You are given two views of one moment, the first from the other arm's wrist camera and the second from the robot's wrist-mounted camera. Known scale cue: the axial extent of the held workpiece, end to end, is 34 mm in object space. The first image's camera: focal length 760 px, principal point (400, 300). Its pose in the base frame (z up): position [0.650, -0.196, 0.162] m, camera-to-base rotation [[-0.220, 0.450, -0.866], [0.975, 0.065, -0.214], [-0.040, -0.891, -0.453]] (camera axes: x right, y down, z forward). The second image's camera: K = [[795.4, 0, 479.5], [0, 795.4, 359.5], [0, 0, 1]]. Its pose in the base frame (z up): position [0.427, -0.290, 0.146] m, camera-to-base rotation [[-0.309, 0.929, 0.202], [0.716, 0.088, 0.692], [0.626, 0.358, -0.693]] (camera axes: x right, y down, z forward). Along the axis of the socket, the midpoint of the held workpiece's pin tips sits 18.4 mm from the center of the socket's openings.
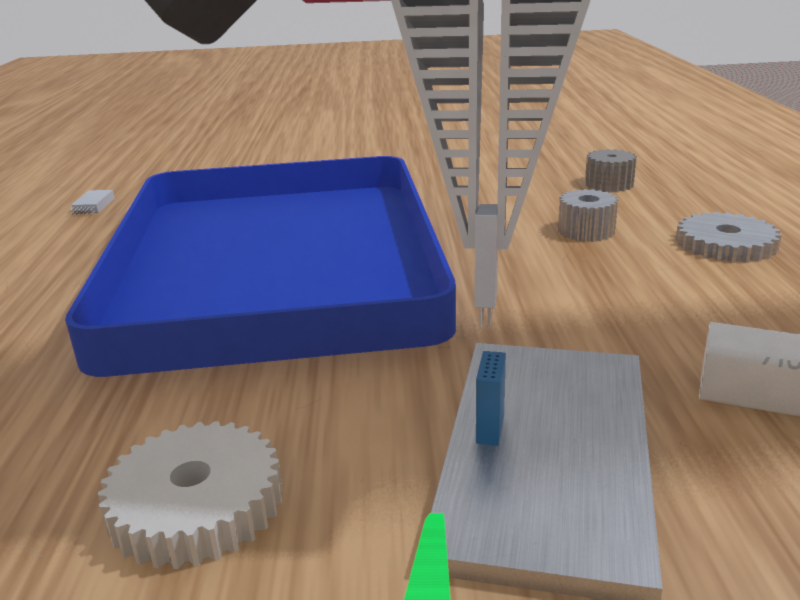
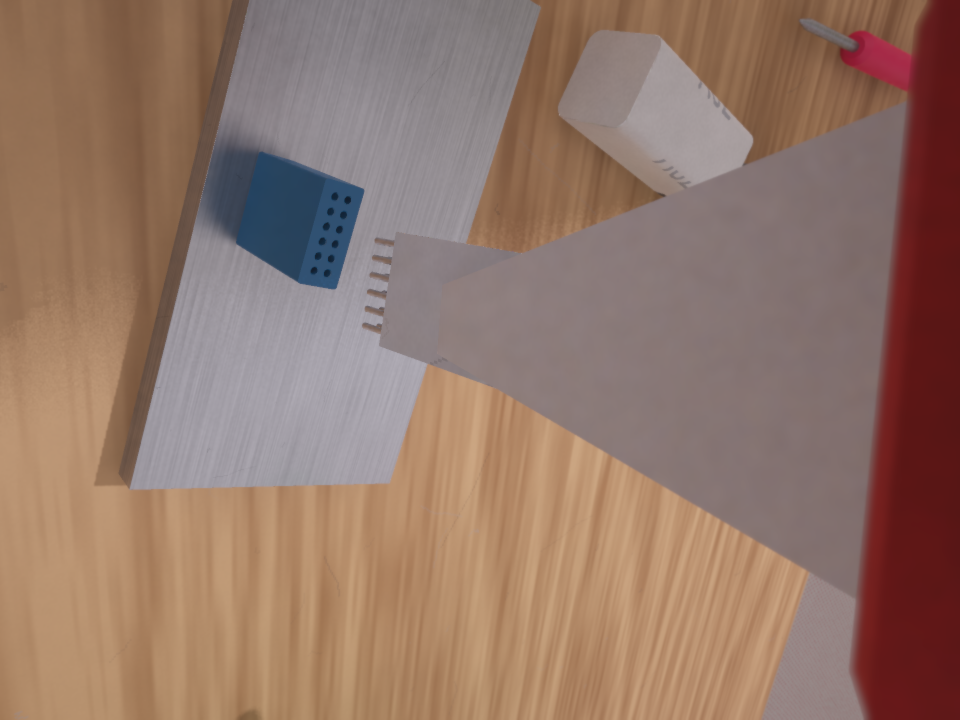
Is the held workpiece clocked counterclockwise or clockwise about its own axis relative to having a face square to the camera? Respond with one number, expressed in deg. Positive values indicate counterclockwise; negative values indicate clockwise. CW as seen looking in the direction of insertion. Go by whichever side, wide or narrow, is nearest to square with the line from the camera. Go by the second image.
7
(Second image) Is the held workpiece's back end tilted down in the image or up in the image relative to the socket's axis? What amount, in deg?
up, 8°
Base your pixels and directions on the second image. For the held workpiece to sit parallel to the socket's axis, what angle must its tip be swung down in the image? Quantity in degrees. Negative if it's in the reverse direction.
-8
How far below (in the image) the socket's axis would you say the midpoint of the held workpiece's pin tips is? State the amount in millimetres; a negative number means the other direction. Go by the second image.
3.3
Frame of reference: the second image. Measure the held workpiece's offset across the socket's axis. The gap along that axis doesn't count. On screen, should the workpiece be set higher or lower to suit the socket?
higher
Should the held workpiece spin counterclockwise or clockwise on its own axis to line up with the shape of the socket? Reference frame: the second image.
clockwise
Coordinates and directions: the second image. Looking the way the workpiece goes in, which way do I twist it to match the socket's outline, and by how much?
Clockwise, 4°
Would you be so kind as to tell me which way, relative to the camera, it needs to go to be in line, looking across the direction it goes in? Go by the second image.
Away from the camera
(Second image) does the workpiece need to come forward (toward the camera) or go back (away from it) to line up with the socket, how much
back, 0.8 mm
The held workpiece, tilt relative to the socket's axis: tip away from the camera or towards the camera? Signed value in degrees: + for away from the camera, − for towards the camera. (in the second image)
3
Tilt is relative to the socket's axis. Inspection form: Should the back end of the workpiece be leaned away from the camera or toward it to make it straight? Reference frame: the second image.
The back end should be leaned 3° away from the camera.
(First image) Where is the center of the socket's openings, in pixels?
(491, 365)
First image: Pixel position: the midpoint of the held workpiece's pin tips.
(485, 319)
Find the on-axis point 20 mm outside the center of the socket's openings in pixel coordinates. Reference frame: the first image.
(492, 310)
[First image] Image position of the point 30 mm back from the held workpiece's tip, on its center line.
(487, 223)
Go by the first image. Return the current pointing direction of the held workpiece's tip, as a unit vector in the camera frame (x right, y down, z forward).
[0.02, 0.95, 0.32]
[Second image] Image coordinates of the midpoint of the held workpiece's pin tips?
(377, 284)
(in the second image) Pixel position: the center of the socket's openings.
(331, 235)
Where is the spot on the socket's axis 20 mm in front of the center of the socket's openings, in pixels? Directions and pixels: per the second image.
(398, 269)
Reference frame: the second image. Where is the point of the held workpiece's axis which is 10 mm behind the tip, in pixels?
(417, 294)
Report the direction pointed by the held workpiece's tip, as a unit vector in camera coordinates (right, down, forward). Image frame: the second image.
[-0.65, -0.22, 0.73]
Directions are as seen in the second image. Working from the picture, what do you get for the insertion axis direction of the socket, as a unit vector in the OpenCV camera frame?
[-0.63, -0.36, 0.69]
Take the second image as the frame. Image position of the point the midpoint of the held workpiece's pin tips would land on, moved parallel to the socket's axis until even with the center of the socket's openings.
(318, 251)
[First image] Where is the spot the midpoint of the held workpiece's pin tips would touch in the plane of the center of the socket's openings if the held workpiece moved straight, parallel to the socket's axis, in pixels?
(485, 370)
